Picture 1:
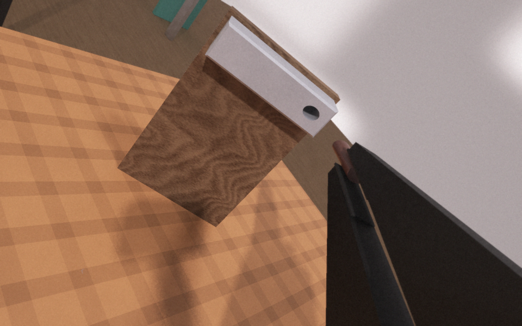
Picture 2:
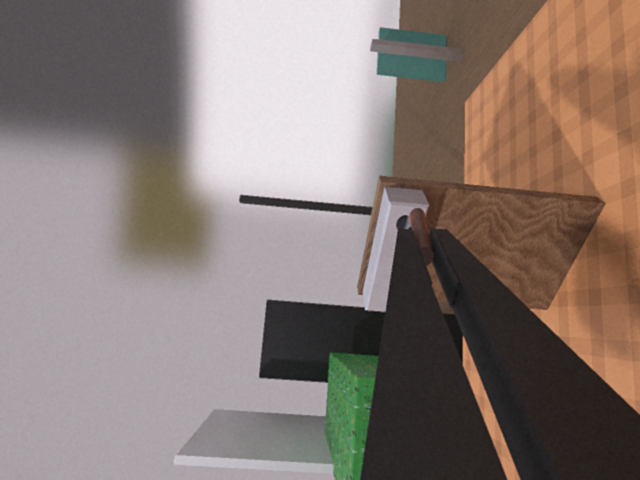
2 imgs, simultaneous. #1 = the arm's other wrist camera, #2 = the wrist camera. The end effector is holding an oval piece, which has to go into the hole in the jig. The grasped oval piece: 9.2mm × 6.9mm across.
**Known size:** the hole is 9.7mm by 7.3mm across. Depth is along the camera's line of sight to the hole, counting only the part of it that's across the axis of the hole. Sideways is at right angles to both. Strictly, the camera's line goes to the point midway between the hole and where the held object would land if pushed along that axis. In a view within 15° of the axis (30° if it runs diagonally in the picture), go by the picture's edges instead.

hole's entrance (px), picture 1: (311, 113)
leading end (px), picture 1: (341, 147)
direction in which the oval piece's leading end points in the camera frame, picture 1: [-0.03, -0.43, 0.90]
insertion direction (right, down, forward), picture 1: [0.02, -0.52, 0.86]
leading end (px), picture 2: (416, 217)
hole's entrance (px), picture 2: (403, 223)
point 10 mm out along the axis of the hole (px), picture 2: (407, 234)
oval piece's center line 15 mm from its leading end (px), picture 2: (420, 236)
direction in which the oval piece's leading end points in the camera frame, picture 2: [0.11, -0.55, 0.83]
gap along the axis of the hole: 20.8 mm
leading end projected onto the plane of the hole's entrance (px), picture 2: (408, 195)
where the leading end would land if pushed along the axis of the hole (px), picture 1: (334, 128)
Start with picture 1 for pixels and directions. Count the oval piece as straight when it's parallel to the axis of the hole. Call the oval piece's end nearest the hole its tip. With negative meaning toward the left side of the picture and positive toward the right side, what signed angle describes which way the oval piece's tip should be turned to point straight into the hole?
+4°
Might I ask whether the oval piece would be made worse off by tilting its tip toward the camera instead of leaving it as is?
No
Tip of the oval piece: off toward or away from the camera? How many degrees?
Away, 4°
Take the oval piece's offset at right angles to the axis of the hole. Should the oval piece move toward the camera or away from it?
toward
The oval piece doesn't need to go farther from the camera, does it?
No, it doesn't.
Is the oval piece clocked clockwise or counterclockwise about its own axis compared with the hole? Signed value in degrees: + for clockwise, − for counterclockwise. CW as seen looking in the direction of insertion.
-6
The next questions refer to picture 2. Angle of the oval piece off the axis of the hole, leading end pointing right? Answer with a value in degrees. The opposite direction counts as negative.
6
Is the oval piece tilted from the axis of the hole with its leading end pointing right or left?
right
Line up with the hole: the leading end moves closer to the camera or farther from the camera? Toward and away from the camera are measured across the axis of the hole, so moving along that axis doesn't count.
farther
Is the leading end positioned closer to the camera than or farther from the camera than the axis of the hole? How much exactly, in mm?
14.1 mm closer
